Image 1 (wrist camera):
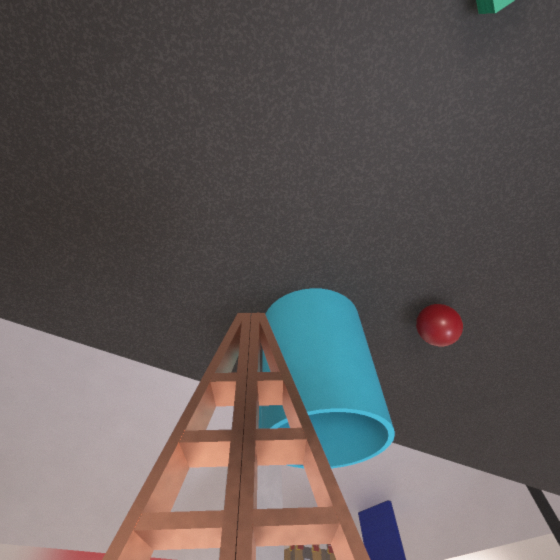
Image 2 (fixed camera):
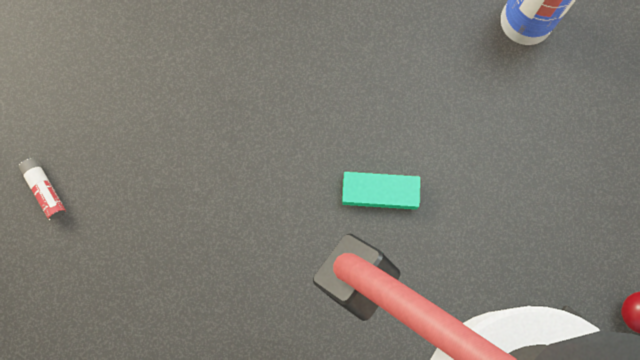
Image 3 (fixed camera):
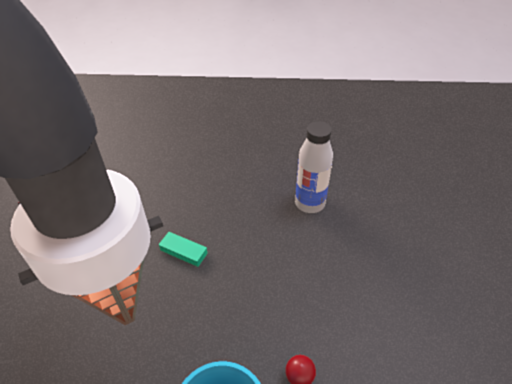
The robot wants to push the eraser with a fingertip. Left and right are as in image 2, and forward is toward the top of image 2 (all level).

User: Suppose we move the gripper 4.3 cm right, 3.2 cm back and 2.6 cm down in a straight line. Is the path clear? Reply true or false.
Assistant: true
